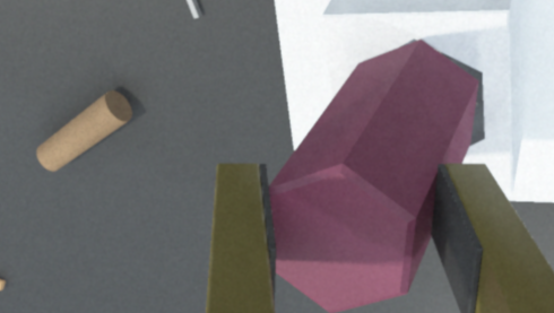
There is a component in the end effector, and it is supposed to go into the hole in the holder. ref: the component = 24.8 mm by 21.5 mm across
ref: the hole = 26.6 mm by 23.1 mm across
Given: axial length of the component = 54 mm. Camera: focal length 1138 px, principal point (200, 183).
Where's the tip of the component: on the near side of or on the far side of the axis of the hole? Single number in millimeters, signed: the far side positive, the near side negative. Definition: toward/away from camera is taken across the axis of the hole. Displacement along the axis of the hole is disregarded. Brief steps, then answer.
Tip at (415, 102), hole at (418, 106)
Gap along the axis ≈ 1.2 mm
Pushed straight in, it lands at (416, 99)
Its miss has a component of 6.0 px to the near side
Scale that way ≈ 4.89 px/mm
Offset = 6.0 / 4.89 = 1.2 mm
Answer: -1.2

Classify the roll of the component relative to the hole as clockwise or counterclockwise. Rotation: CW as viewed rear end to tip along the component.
clockwise

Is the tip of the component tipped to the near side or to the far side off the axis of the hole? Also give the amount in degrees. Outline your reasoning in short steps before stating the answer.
Tip at (415, 102)
50 mm back along its center line: (342, 231)
If it were straight, that would be at (361, 258)
The difference has a component of 17.5 px to the near side
At about 5.59 px/mm, that's 17.5 / 5.59 = 3.1 mm
Its rear end leans asin(3.1 / 50) = 4° that way, so its tip points to the far side
Answer: far side, 4 deg

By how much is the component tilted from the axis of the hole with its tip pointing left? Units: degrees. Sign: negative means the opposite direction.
-4

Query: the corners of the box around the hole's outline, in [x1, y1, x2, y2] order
[353, 42, 484, 165]

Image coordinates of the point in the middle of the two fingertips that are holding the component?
(349, 199)

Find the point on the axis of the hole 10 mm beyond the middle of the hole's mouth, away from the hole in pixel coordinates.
(409, 132)

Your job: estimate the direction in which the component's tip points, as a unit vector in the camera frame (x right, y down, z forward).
[0.37, -0.43, 0.82]
